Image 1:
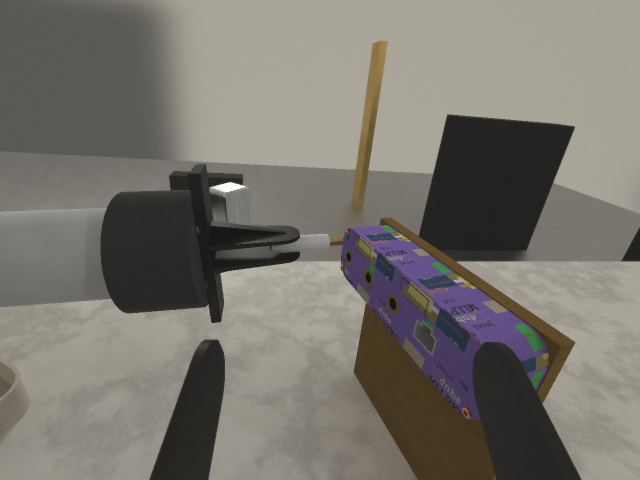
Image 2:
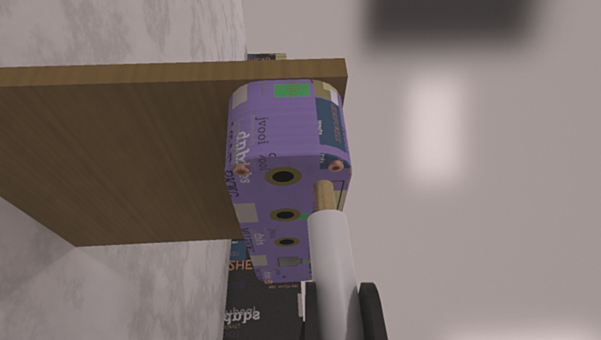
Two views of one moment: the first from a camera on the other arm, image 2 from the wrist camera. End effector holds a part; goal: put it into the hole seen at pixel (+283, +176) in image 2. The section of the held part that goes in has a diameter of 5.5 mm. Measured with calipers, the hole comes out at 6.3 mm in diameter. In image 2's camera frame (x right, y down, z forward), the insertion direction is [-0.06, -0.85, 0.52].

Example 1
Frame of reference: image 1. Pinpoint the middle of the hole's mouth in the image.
(348, 257)

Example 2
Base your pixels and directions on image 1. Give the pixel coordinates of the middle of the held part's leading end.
(343, 240)

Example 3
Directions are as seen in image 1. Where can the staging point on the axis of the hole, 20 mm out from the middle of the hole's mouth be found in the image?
(320, 260)

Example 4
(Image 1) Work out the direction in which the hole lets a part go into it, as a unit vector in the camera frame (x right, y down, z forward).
[0.93, -0.08, 0.37]

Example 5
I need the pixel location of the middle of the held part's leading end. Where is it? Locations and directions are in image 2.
(322, 183)

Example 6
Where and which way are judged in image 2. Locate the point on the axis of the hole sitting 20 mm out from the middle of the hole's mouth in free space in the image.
(285, 243)

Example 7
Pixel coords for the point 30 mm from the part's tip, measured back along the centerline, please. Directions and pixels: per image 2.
(335, 293)

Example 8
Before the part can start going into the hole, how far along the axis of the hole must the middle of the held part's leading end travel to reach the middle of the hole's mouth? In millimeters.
4.2 mm

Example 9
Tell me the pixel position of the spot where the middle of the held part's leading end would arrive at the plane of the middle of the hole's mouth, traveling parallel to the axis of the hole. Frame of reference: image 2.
(321, 170)

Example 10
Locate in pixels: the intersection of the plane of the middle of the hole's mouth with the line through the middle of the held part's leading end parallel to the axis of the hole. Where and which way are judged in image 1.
(348, 240)

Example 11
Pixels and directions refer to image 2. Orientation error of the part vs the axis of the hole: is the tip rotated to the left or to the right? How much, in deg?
left, 1 degree

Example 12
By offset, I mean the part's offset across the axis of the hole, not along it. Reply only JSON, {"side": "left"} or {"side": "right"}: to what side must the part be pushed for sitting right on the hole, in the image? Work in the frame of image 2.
{"side": "left"}

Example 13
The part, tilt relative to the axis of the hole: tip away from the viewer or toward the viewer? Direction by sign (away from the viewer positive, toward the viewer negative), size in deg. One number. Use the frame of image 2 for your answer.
3

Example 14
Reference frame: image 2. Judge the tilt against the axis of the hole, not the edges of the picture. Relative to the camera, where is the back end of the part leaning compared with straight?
Toward the camera

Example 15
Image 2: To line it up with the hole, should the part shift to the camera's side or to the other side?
the other side

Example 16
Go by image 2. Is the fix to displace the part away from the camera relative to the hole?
Yes
